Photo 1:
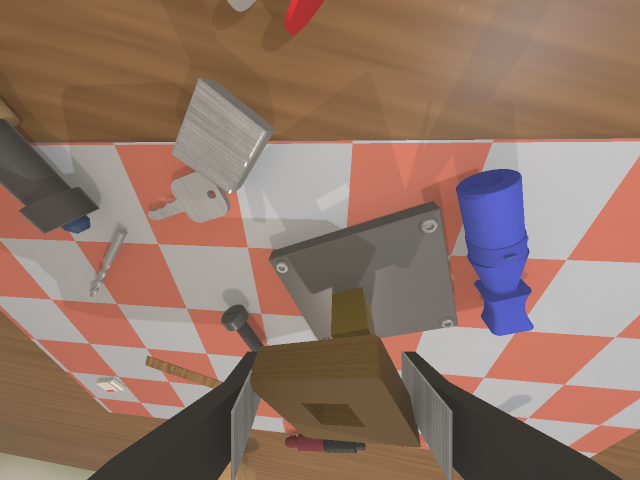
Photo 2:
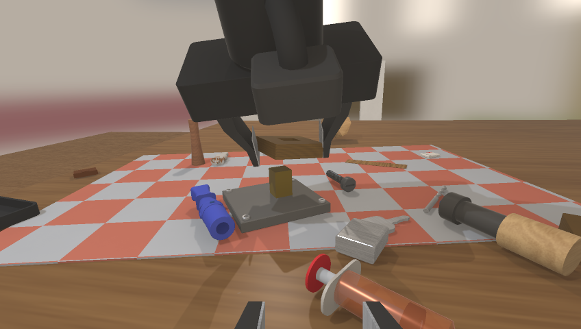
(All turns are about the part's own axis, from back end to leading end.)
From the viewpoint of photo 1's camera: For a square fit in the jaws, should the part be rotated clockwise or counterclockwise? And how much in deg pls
Clockwise, 26.7°

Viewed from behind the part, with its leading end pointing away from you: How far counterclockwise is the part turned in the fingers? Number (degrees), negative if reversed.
26.7

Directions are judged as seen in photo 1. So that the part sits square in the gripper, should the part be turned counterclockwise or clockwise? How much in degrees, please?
Clockwise, 26.7°

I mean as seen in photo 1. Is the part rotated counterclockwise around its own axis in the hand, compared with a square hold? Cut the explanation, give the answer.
Yes
